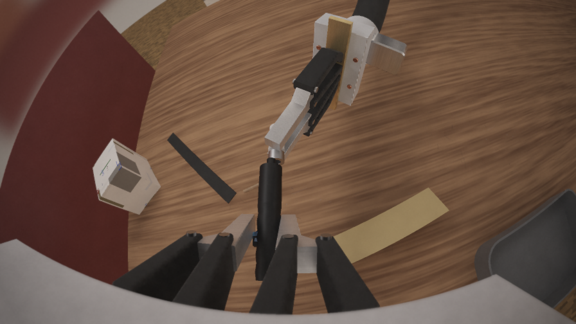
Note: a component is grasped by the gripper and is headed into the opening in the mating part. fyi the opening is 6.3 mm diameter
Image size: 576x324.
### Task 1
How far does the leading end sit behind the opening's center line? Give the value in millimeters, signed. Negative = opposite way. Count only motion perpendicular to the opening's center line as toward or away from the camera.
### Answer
-7.0

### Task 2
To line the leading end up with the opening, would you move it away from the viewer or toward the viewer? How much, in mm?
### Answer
away, 7.0 mm

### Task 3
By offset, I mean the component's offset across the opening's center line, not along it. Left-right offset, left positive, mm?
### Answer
3.3 mm

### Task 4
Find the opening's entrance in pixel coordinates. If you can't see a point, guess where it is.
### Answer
(276, 162)

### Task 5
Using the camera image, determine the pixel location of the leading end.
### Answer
(271, 159)

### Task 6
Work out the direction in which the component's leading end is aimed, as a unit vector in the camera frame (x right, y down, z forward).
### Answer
[0.00, -0.87, 0.49]

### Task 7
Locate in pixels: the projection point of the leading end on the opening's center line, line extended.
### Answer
(276, 164)

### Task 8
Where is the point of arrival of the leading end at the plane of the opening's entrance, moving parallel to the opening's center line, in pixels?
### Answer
(271, 156)
